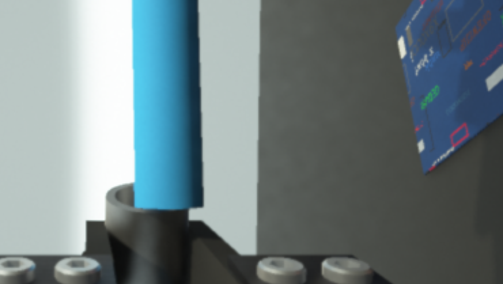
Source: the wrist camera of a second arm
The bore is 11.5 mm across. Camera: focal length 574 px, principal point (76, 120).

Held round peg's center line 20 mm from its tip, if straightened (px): (173, 84)
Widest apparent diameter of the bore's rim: 65 px
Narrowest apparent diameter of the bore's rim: 24 px
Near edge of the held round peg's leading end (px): (169, 209)
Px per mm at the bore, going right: 5.7
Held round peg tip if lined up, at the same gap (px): (147, 185)
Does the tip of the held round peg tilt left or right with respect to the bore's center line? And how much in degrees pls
Right, 3 degrees
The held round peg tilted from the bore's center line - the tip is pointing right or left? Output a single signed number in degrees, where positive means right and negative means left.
3
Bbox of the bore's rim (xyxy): [114, 184, 179, 208]
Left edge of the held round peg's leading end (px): (134, 206)
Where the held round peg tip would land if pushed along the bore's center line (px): (168, 218)
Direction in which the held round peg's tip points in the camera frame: [0.01, 1.00, -0.09]
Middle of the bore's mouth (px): (147, 196)
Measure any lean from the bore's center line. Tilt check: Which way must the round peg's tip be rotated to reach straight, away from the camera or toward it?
The tip must be rotated 19° away from the camera.
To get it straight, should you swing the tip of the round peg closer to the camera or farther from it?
farther
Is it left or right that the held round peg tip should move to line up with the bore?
Left
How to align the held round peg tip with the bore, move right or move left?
Left
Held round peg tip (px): (168, 206)
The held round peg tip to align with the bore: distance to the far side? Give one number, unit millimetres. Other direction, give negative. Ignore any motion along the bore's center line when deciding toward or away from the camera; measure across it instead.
9
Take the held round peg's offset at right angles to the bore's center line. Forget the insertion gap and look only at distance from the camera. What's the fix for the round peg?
Move it away from the camera.
